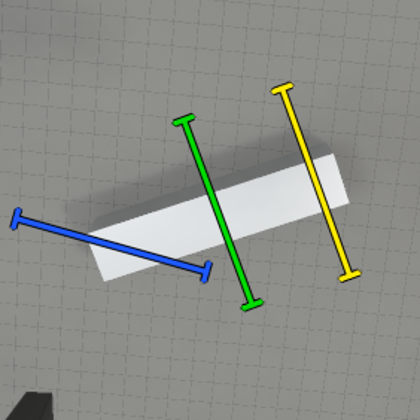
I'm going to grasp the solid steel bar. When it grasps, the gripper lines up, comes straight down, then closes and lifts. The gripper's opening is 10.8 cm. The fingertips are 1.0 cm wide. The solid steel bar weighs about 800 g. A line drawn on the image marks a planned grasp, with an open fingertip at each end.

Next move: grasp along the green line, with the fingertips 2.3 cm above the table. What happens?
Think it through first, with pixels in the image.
Open fingertips: [183, 120] and [252, 305]
Way in: clear.
The fingers overlap it by 0.5 cm from their tips.
Width at the pads: 2.7 cm
Once gripped, the pads press on it head-on.
Weight: about 800 g
Center of mass: [217, 210], 0.2 cm horizontally from the middle of where it's gripped
The pads can hold that.
Answer: It's held firmly, and lifts cleanly.
